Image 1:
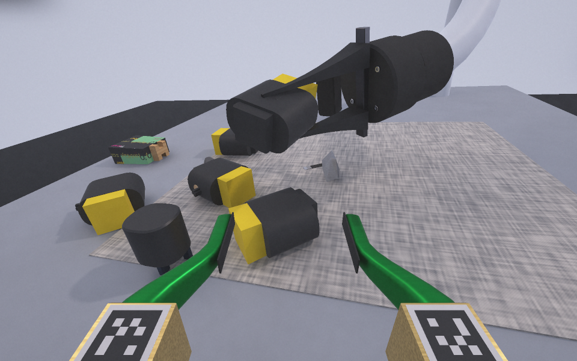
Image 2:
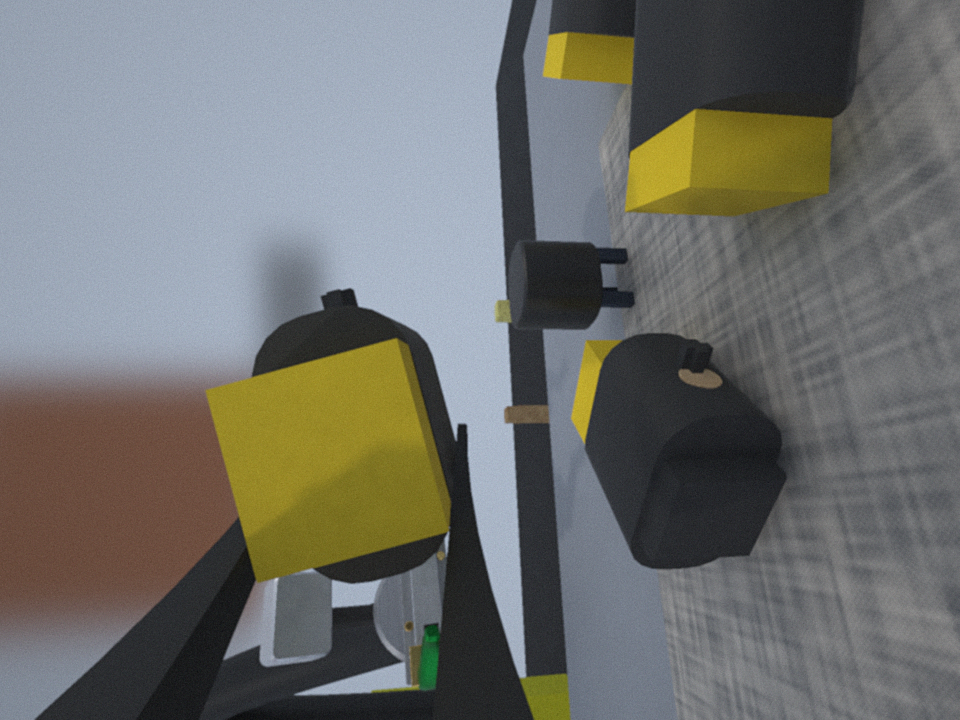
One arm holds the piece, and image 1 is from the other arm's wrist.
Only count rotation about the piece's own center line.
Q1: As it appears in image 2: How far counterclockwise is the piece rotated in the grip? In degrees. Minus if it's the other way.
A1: 15

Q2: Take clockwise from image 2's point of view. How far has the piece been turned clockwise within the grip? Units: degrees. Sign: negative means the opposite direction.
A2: -15

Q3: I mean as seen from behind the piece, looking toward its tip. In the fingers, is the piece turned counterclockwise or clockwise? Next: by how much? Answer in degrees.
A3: Counterclockwise, 15 deg

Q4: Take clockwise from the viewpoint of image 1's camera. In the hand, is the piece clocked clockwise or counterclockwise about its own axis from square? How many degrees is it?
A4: Clockwise, 15 deg
